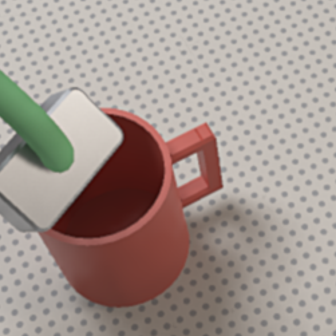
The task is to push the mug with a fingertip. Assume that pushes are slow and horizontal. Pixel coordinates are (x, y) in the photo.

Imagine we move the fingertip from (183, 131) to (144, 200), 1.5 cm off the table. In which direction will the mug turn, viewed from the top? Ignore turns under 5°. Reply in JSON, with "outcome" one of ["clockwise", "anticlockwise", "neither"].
{"outcome": "neither"}

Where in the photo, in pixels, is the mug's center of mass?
(122, 212)
